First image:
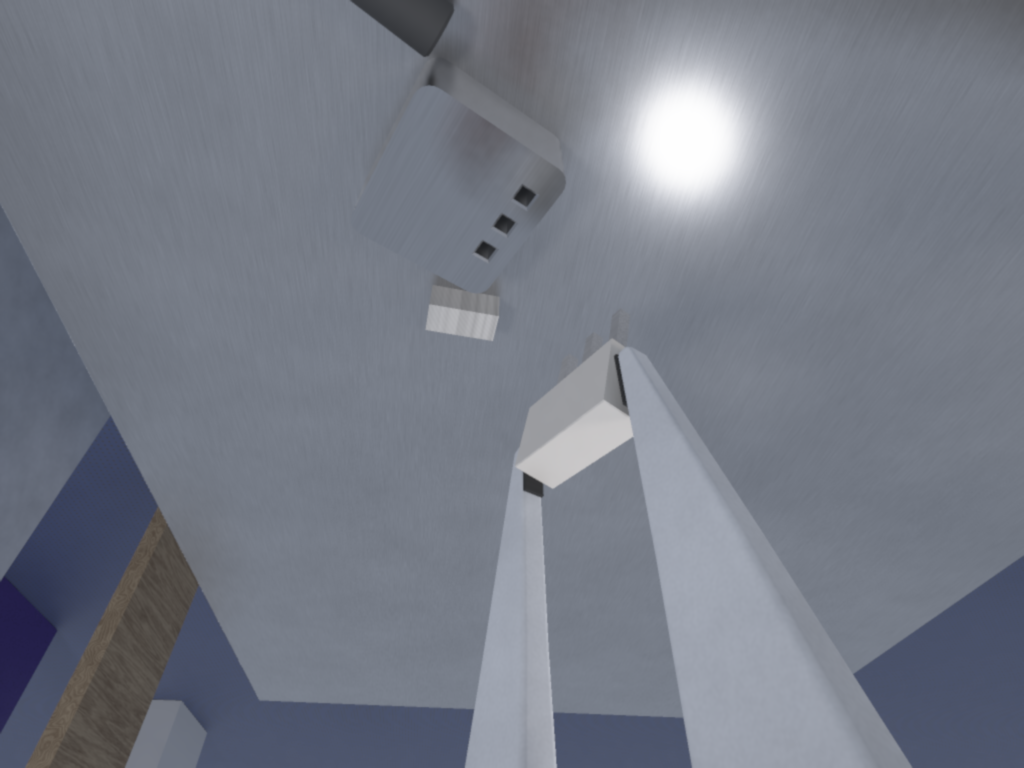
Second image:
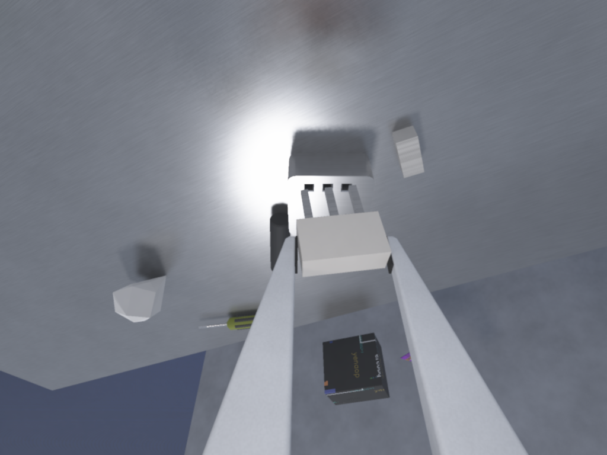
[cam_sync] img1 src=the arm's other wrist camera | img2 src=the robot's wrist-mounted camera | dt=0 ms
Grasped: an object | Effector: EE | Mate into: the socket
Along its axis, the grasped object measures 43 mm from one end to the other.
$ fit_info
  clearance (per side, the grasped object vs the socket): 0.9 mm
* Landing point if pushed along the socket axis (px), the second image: (324, 145)
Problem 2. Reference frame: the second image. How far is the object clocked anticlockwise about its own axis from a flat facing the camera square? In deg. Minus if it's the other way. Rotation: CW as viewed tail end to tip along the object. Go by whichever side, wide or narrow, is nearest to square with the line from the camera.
-12.7
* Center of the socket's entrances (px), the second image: (327, 187)
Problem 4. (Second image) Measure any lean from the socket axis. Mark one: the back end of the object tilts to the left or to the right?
right
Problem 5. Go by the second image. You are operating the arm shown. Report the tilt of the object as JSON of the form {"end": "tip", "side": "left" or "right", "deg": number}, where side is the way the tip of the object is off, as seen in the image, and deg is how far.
{"end": "tip", "side": "left", "deg": 6.3}
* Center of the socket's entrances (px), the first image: (504, 225)
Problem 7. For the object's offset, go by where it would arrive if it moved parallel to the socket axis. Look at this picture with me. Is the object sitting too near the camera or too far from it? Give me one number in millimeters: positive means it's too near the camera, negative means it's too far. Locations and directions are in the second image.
+31.0 mm
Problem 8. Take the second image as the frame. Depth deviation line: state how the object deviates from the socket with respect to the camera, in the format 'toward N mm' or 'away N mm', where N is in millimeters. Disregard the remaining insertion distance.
toward 31.0 mm
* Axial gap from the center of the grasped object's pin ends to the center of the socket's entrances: 41.4 mm
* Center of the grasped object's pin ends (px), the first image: (594, 338)
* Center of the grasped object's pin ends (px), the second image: (328, 189)
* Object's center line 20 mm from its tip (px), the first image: (586, 384)
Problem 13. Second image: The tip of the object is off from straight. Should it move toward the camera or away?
away
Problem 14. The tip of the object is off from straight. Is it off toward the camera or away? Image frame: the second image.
toward
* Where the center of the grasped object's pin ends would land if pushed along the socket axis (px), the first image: (582, 262)
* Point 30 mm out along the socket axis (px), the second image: (330, 219)
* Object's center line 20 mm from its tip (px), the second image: (335, 221)
